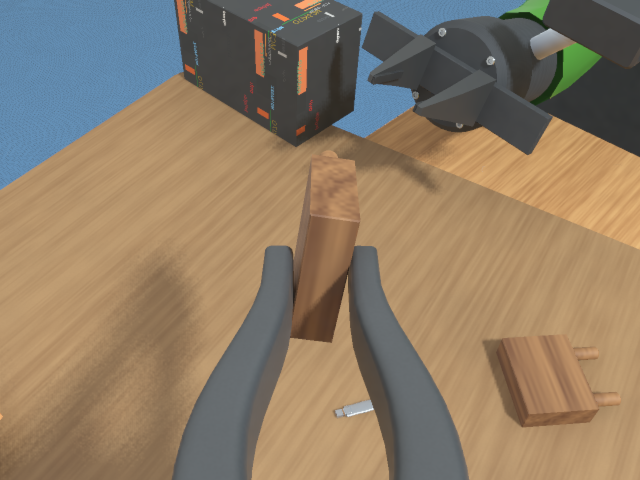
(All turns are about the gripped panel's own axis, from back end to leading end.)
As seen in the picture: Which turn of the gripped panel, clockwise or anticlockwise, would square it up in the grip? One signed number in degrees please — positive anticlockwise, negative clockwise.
9.2
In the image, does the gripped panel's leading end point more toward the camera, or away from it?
away
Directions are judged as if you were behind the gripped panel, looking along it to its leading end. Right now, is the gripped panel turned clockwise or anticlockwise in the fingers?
clockwise
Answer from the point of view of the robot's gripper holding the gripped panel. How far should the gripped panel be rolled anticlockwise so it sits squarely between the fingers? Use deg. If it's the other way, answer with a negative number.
9.2
